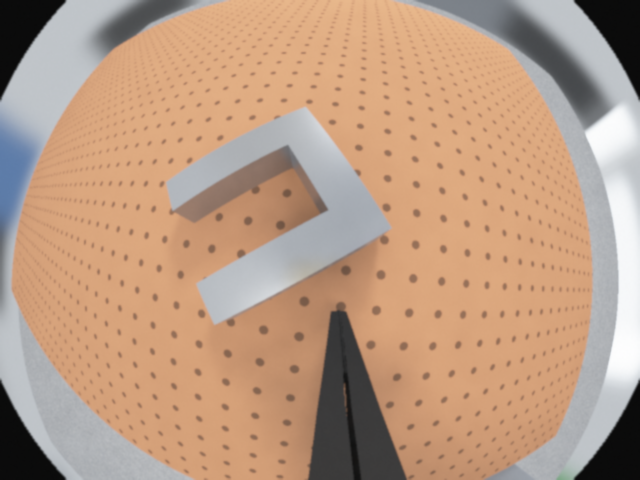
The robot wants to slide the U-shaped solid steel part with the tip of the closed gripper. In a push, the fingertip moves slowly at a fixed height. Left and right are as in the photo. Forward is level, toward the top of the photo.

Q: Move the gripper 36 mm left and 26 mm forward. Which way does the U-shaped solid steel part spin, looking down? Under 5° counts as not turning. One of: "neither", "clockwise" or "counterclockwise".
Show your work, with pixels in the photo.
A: The push goes from (337, 315) to (271, 268).
In the photo, it goes mostly left.
The center of mass is at (276, 201).
The push's line passes below the center of mass.
Pushing left, below the center of mass, turns it clockwise.
Answer: clockwise
